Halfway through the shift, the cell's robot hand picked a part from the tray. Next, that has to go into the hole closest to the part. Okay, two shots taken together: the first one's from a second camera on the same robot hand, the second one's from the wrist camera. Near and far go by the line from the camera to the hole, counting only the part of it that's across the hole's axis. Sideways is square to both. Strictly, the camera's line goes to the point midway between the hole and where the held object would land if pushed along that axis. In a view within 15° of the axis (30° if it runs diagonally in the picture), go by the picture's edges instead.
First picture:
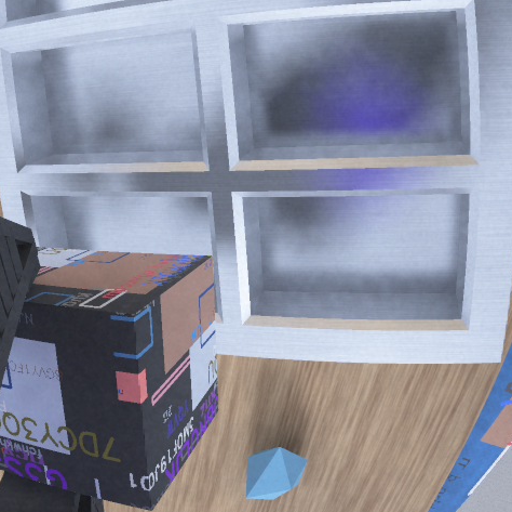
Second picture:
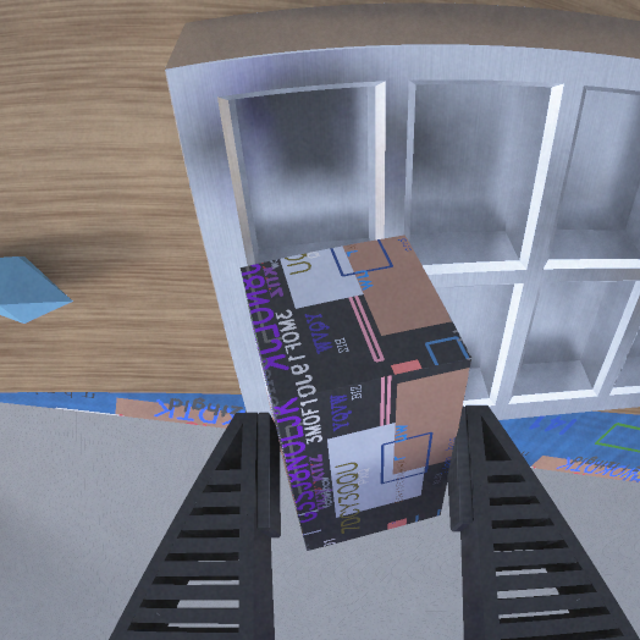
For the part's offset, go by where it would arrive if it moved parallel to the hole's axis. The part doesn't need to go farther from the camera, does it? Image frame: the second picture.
No, it doesn't.
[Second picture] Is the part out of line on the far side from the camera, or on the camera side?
On the far side from the camera, 15 mm.
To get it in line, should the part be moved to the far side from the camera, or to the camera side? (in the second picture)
To the camera side, 15 mm.
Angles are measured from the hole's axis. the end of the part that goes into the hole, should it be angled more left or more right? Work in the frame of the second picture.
right
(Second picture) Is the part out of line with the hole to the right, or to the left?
right
